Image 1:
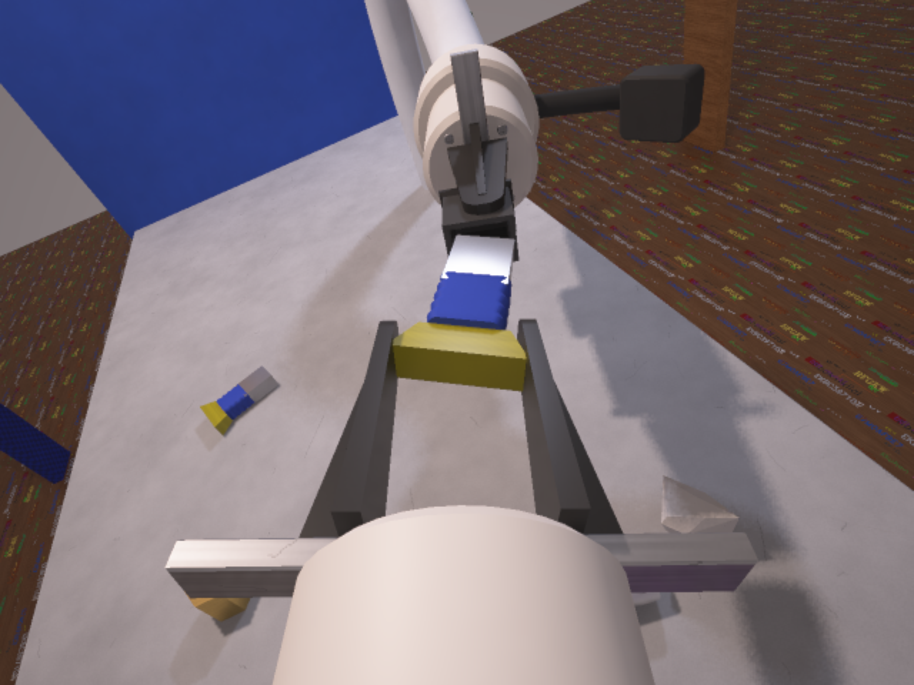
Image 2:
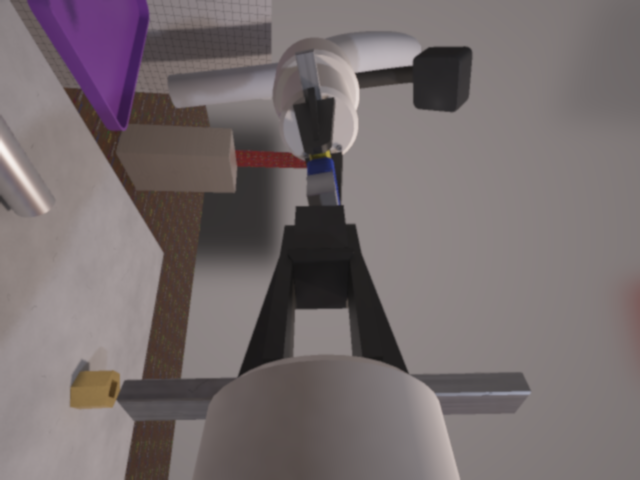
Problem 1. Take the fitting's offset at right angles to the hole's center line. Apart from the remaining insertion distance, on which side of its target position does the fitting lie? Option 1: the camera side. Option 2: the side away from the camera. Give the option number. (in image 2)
1
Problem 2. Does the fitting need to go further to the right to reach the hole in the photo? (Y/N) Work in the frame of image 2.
N
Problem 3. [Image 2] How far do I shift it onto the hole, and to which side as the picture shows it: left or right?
2.2 mm to the left
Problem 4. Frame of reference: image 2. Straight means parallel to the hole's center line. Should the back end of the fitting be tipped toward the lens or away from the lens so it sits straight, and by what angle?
Toward the lens, 10°
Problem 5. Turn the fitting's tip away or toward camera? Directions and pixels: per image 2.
away
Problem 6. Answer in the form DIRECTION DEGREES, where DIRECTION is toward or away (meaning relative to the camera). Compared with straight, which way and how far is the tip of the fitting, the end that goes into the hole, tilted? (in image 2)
toward 10
